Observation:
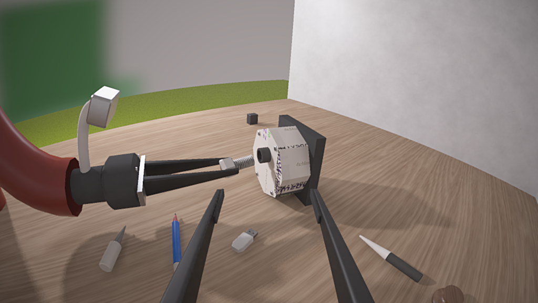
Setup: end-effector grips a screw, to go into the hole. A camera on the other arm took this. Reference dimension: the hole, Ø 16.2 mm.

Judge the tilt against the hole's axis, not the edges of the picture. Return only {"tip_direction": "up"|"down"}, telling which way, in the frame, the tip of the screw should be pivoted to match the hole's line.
{"tip_direction": "down"}
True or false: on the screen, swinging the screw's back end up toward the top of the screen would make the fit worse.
False
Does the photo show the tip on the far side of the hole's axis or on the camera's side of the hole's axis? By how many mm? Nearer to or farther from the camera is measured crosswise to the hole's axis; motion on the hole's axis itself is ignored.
Hard to tell from this view: probably between 11 mm to the camera's side and 6 mm to the far side. I'd look again from closer, or from another side.
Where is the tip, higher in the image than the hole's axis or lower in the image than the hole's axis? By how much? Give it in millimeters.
lower, 5 mm
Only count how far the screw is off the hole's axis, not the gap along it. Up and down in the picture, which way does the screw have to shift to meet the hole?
Up
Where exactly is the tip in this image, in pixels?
(252, 160)
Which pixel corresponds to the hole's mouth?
(259, 155)
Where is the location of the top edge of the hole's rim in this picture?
(258, 149)
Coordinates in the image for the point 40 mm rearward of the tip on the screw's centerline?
(225, 168)
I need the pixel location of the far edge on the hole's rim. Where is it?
(257, 156)
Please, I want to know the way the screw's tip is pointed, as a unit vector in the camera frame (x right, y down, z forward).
[0.86, -0.26, 0.45]
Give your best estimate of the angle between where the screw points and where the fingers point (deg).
9 degrees
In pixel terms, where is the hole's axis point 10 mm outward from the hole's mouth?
(252, 156)
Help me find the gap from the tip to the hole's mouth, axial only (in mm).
10 mm
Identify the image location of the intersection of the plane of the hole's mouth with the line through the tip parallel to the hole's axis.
(259, 159)
